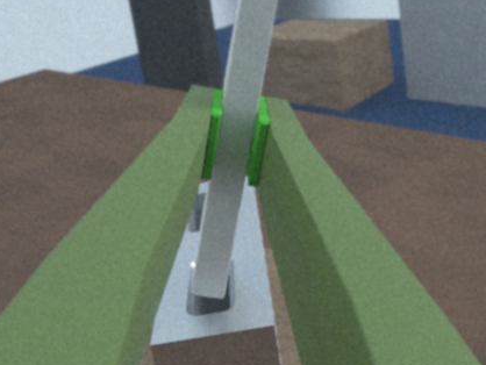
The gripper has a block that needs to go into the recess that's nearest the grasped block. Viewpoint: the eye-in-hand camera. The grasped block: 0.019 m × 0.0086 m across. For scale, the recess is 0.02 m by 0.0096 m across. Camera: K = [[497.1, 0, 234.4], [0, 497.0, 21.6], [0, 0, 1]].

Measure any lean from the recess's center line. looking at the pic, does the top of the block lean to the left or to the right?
right

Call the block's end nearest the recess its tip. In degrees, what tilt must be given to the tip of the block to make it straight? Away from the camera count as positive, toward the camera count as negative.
-3.7°
